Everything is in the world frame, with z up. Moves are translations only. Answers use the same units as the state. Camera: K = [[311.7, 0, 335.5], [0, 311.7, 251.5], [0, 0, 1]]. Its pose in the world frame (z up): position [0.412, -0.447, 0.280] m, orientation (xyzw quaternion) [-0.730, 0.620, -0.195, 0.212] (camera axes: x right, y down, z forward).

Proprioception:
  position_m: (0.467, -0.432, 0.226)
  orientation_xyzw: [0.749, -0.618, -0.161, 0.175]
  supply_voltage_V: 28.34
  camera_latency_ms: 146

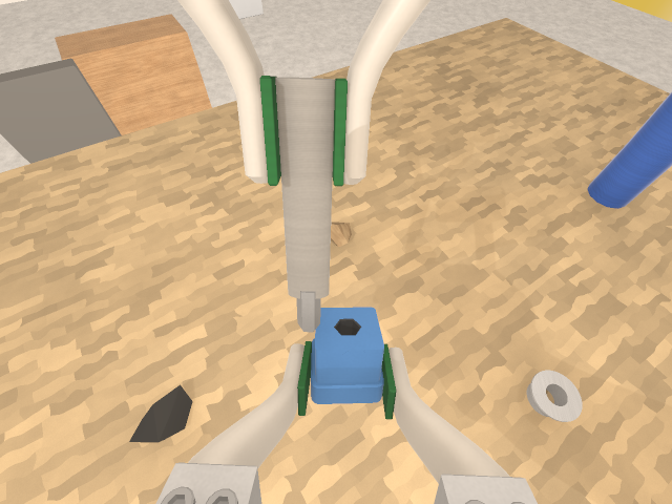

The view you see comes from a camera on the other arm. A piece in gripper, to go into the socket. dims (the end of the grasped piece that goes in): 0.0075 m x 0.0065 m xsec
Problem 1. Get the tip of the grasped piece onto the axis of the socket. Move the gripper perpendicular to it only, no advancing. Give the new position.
(0.469, -0.445, 0.226)
